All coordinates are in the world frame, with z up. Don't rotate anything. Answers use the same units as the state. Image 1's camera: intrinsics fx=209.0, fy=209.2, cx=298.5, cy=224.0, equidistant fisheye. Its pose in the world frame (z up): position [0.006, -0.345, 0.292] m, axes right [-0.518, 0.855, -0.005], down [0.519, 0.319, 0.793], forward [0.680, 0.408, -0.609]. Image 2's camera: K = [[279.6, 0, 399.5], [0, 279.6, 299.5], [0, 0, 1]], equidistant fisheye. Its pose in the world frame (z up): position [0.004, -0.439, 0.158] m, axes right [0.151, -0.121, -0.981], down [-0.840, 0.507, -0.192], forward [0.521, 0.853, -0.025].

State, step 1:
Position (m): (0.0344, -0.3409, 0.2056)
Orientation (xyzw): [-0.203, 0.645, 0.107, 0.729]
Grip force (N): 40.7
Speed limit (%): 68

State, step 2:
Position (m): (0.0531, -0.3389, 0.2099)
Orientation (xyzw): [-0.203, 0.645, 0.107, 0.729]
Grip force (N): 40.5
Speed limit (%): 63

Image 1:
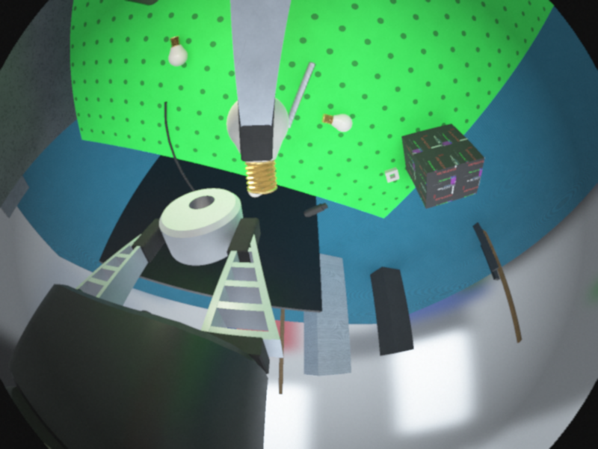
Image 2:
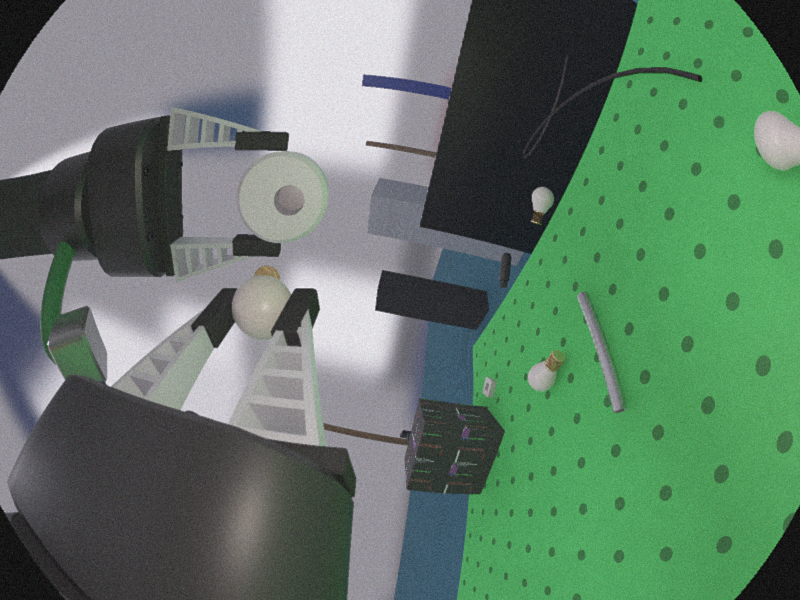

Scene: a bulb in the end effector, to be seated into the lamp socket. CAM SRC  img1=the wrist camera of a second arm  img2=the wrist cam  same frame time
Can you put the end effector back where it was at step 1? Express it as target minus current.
(-0.0187, -0.0020, -0.0043)
